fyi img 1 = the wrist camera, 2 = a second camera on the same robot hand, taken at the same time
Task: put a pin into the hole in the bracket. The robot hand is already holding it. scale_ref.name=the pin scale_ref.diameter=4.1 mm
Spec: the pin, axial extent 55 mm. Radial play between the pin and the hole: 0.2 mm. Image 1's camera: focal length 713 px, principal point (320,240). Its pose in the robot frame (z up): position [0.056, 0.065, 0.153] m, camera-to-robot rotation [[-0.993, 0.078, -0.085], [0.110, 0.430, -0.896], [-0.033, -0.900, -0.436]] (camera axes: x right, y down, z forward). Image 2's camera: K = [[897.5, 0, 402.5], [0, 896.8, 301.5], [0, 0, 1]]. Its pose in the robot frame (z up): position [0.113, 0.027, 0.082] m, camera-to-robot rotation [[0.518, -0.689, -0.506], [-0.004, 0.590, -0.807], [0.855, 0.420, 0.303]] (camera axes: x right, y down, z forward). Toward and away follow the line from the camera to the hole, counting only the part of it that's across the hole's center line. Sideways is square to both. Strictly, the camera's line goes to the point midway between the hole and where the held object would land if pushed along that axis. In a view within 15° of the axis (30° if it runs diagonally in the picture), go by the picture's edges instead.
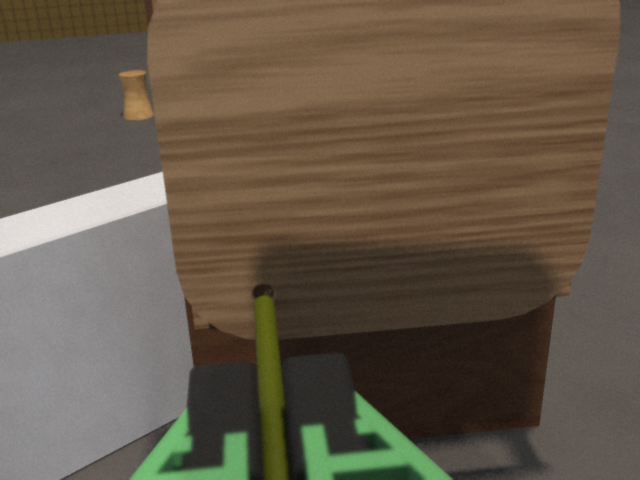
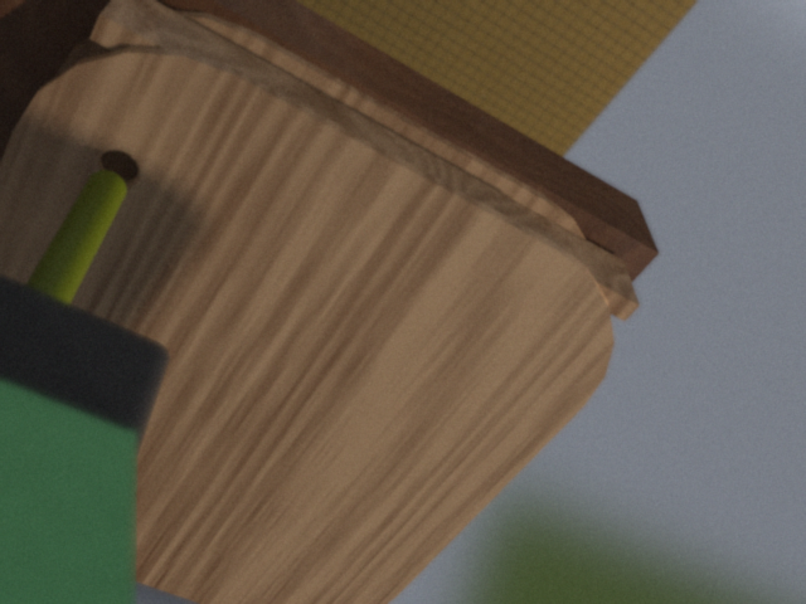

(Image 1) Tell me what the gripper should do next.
It's lined up and straight, so guide it straight in.
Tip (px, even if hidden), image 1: (264,303)
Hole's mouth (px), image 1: (263,294)
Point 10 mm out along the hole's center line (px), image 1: (265,320)
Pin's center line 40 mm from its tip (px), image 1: (274,437)
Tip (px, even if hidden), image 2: (108,184)
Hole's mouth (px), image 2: (117,169)
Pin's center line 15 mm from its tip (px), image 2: (66,260)
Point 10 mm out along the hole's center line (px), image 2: (91,215)
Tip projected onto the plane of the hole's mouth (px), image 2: (117,169)
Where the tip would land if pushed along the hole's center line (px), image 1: (263,294)
